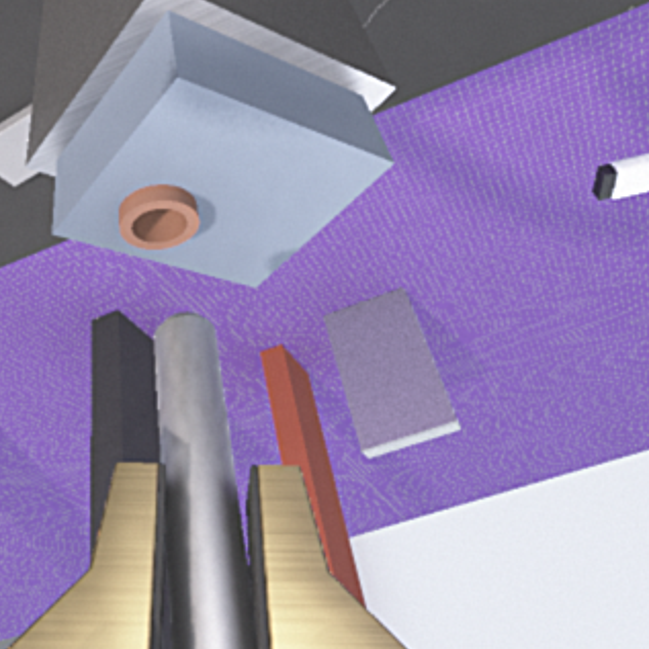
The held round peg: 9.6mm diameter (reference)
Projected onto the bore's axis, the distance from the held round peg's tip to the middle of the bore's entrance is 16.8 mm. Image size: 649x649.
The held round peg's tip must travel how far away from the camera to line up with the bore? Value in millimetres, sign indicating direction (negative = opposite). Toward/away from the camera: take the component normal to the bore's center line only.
-2
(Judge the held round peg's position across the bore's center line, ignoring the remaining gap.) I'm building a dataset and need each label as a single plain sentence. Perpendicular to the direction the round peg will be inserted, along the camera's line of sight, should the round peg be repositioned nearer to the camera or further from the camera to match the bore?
It should be repositioned nearer to the camera.
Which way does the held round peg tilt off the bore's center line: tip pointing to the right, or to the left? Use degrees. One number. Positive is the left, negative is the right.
-0.5
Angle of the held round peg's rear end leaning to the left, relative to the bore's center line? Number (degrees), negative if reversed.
0.5
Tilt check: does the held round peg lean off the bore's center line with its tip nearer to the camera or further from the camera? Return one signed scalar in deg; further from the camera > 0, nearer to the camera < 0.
3.3
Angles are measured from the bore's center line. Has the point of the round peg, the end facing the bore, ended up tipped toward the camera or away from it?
Away from it
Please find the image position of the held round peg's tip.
(183, 323)
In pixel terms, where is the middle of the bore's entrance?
(159, 226)
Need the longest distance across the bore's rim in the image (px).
56 px
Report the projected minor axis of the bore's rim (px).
34 px
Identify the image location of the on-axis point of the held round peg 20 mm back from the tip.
(198, 469)
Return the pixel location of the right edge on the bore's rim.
(187, 222)
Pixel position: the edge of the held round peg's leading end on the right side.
(203, 321)
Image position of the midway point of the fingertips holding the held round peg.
(207, 483)
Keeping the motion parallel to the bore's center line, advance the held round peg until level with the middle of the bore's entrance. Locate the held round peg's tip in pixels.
(173, 230)
